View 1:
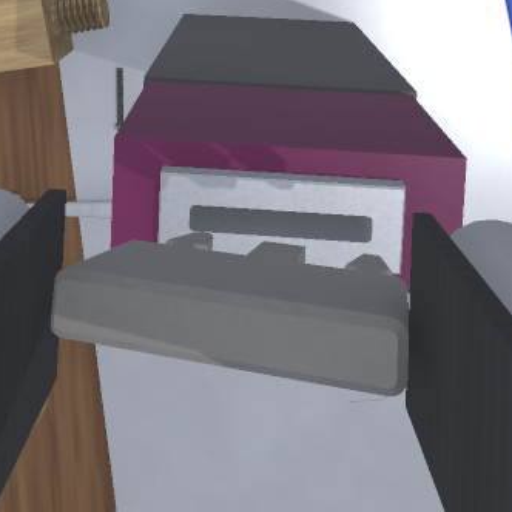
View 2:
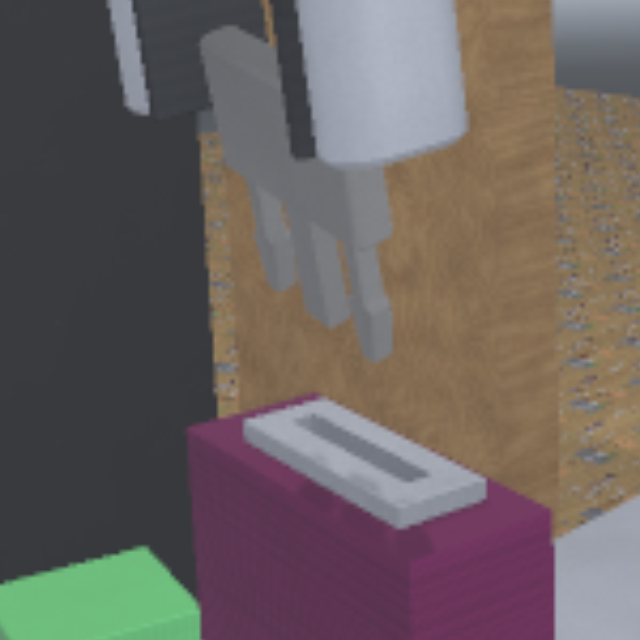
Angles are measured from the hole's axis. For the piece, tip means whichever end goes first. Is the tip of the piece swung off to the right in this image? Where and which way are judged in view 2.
Yes.
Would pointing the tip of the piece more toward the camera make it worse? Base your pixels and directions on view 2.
No
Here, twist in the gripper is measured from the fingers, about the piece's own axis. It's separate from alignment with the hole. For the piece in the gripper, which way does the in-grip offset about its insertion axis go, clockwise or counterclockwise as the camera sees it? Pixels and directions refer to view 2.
clockwise
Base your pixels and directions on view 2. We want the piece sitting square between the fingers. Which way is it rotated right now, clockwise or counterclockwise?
Right now it's rotated clockwise, by 2°.
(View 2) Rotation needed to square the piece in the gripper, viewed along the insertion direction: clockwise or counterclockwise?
Counterclockwise
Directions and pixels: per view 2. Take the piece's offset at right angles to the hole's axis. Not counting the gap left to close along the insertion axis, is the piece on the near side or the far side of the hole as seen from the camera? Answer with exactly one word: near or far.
near
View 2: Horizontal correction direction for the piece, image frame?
right
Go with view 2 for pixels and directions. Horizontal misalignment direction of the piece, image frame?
left
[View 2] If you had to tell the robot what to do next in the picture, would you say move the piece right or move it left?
I'd say move it right.
